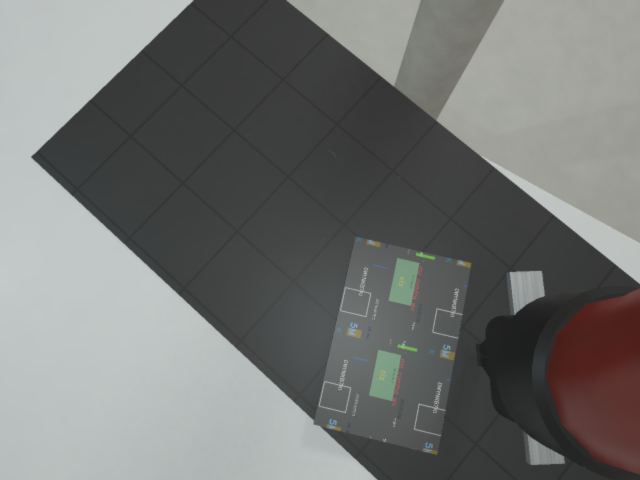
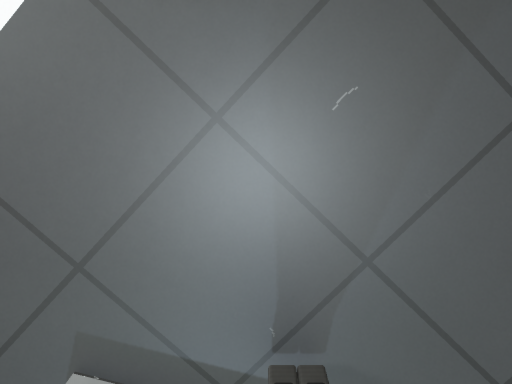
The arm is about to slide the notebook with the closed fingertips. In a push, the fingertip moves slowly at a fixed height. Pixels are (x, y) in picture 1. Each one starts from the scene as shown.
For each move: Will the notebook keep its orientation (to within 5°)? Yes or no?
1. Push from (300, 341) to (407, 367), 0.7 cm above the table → No
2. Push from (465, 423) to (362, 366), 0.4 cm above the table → No
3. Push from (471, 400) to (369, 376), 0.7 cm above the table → No
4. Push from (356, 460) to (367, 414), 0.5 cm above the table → Yes
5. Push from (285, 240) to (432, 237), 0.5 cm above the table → No
